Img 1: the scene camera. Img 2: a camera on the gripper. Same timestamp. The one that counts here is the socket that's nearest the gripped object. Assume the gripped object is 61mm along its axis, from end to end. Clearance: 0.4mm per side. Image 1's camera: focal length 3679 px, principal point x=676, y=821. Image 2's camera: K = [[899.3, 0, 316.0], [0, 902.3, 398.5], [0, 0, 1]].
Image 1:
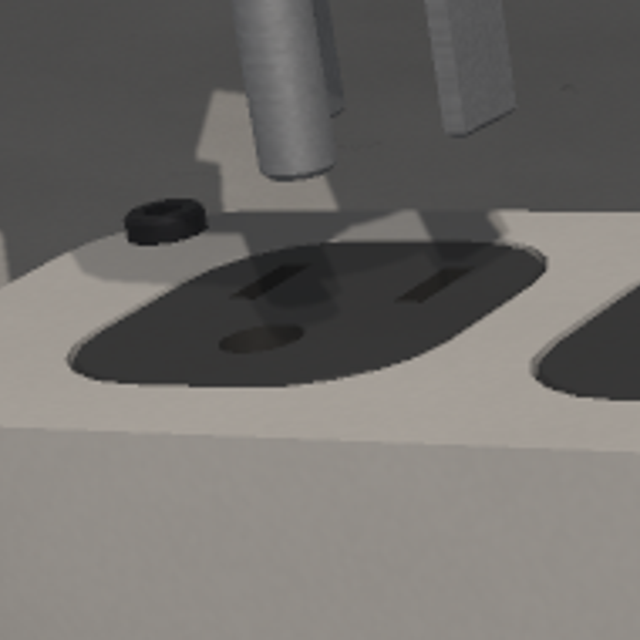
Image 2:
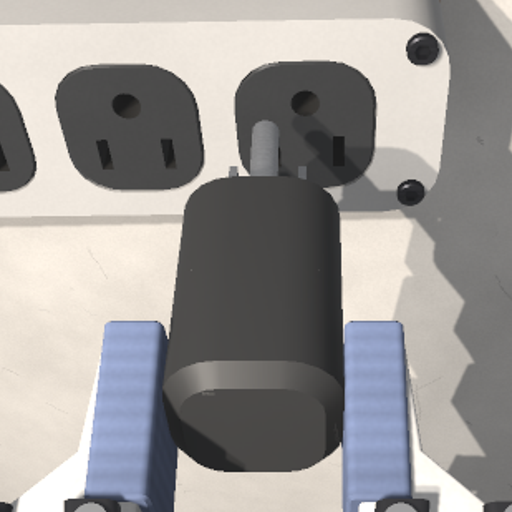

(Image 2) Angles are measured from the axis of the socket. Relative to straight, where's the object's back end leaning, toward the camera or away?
It's leaning away from the camera.

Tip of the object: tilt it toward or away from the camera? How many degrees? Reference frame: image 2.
Away, 2°

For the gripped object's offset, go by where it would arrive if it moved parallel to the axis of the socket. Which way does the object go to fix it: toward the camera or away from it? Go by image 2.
Away from the camera, 2.1 mm.

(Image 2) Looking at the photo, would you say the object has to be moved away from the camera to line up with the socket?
Yes

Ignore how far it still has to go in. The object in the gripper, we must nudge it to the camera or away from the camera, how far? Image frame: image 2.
Away from the camera, 2.1 mm.

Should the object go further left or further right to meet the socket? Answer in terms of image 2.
right

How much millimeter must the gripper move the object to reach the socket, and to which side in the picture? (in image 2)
7.1 mm to the right

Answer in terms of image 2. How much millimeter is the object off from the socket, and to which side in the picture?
7.1 mm to the left
